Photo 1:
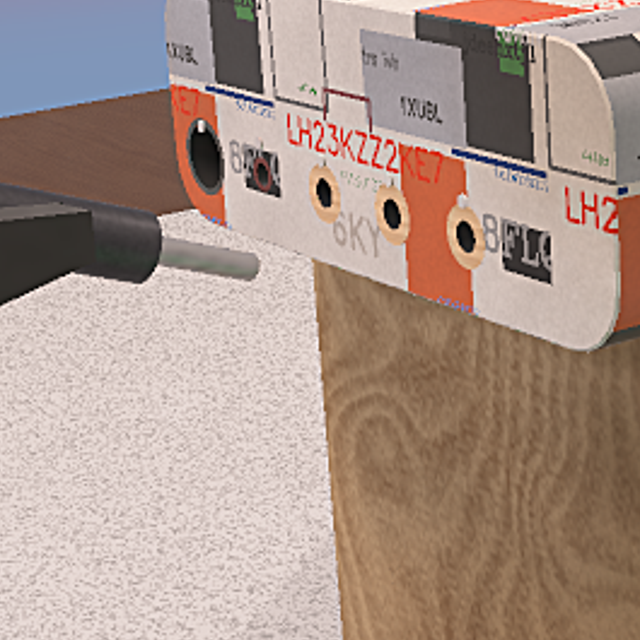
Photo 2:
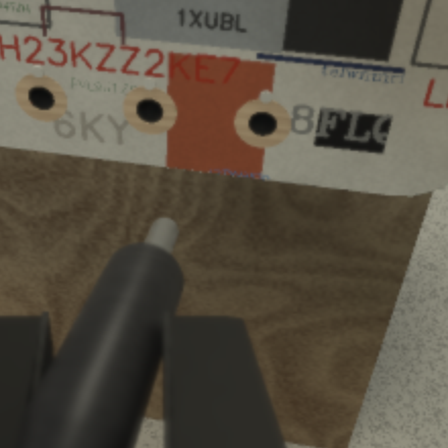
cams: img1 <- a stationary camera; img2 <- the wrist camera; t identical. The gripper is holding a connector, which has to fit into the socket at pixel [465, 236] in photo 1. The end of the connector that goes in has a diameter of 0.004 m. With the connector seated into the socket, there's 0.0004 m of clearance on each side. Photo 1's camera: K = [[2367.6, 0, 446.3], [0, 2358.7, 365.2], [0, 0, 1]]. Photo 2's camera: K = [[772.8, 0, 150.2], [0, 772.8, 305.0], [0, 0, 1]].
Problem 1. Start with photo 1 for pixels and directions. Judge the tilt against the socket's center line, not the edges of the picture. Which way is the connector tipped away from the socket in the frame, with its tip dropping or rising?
dropping
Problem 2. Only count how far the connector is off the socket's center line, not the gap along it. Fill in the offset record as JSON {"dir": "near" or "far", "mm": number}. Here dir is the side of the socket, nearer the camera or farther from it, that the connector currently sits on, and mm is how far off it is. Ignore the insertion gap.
{"dir": "far", "mm": 10.6}
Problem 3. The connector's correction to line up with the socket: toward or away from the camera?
Toward
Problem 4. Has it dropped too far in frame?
No
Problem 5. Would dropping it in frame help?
Yes
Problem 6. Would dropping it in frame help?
Yes
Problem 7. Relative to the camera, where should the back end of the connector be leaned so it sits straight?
Away from the camera
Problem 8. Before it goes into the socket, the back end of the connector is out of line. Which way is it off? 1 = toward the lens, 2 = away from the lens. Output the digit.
1
